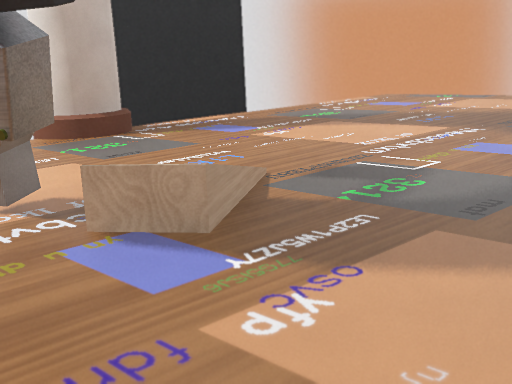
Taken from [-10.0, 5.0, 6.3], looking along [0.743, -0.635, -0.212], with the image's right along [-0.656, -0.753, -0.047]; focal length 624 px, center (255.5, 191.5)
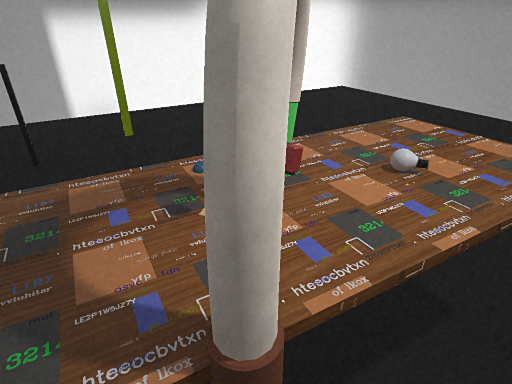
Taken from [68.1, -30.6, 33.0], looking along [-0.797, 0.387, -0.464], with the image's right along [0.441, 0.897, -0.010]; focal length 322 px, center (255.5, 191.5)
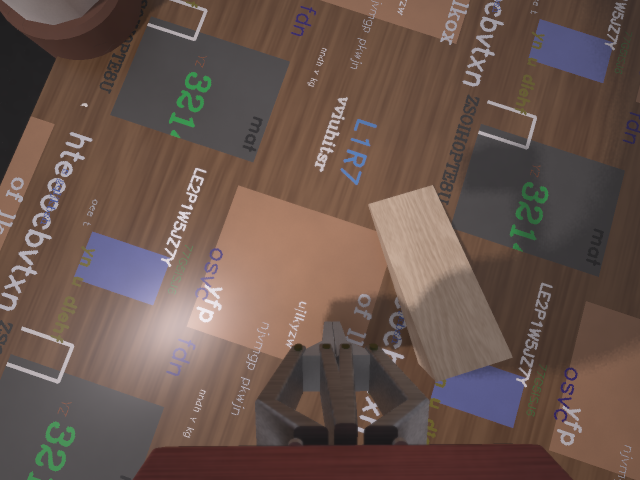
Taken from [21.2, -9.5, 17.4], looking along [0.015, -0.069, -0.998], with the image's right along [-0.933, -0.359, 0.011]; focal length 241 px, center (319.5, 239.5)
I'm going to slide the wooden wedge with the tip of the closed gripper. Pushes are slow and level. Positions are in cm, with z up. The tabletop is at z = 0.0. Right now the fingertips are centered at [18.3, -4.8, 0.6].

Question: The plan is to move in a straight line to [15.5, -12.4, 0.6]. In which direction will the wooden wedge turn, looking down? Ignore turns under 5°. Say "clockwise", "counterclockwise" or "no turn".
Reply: clockwise
